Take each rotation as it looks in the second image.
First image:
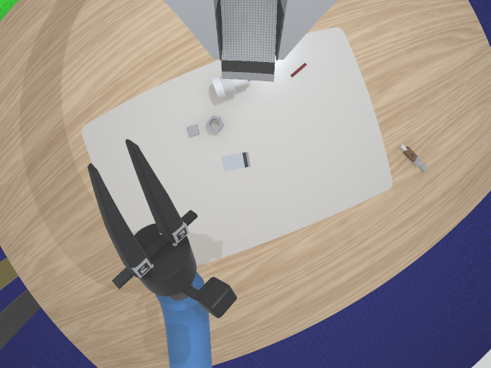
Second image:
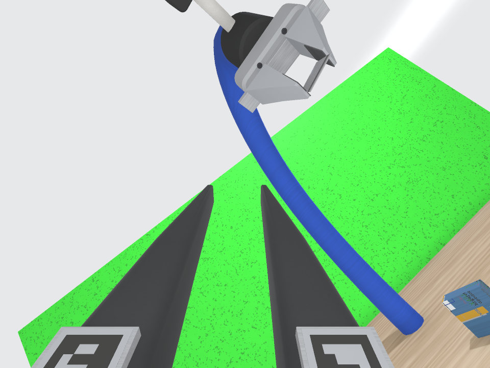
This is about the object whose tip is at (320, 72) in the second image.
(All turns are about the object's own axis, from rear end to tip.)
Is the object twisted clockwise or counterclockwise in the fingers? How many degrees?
counterclockwise, 12°

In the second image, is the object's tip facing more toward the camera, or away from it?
toward
